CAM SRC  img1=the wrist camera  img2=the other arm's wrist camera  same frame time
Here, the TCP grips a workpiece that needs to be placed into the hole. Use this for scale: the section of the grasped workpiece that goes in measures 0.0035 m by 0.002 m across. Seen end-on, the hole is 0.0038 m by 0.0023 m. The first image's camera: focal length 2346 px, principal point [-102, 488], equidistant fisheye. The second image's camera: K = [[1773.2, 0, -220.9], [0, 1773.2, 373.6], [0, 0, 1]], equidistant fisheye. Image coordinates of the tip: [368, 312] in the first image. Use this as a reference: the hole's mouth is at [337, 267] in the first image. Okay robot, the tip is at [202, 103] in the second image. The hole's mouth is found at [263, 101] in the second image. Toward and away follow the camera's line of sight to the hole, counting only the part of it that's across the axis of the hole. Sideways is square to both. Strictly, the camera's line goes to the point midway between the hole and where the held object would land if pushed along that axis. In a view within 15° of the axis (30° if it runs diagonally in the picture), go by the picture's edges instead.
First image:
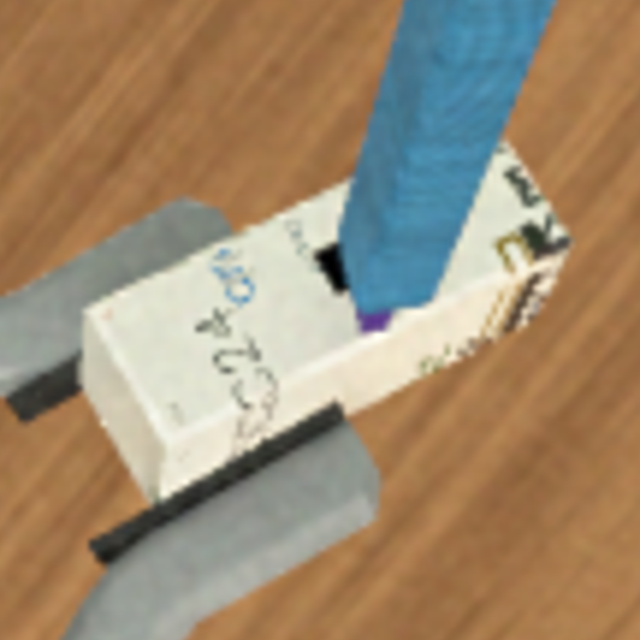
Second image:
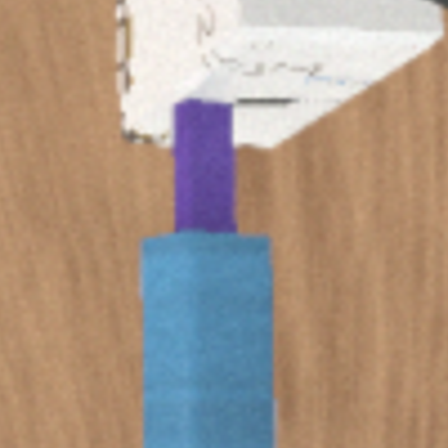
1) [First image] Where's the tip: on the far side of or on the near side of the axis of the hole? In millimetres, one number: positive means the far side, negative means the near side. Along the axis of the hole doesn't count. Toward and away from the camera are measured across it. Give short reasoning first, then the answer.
The first image: tip at [368, 312], hole at [337, 267]
The second image: tip at [202, 103], hole at [263, 101]
Let g be the gap along the axis, d the offset away from the first image's camera, and s the offset to the right in the first image
s ≈ 3.3 mm
In the first image it looks -2.4 mm out along the axis: 0.42 g + 0.91 d - 0.02 s = -2.4
In the second image it looks 0.0 mm out along the axis: 0.98 g + 0.17 d + 0.09 s = 0.0
Solving: g = 0.2 mm, d = -2.6 mm
Answer: -2.6
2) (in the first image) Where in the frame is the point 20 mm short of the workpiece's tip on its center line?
[409, 195]
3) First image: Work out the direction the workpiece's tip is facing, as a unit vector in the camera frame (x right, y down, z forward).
[0.05, 0.32, 0.95]
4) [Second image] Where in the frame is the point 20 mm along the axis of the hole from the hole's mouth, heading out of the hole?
[270, 401]
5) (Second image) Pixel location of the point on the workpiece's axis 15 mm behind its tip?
[207, 327]
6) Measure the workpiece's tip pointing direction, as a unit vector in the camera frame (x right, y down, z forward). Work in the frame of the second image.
[0.00, -1.00, 0.05]
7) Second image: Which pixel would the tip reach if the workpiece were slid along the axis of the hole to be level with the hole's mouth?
[202, 100]
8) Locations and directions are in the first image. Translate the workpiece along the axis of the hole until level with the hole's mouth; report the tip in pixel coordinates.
[368, 312]
